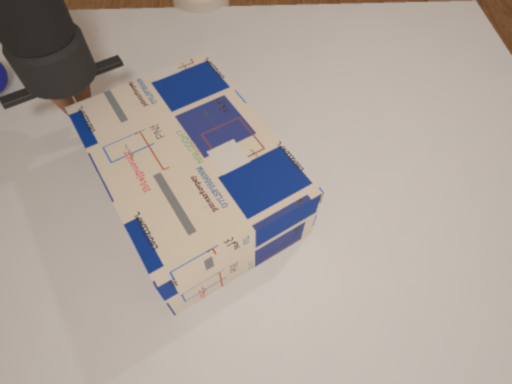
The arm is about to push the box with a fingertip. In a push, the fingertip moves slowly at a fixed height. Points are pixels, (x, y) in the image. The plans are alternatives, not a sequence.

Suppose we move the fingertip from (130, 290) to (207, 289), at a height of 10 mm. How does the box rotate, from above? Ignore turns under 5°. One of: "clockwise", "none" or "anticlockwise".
anticlockwise

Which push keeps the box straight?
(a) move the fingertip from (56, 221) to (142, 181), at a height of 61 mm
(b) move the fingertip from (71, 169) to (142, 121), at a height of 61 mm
(a)

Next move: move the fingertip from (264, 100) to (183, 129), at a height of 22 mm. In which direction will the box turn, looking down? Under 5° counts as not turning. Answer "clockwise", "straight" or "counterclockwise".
counterclockwise

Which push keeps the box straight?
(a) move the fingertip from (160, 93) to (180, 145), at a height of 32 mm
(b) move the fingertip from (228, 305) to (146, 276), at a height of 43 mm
(a)

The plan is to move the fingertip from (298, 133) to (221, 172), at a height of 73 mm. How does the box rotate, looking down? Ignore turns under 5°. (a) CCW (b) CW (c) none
b

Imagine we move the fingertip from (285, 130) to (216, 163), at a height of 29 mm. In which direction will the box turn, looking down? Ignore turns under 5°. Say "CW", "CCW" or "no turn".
no turn
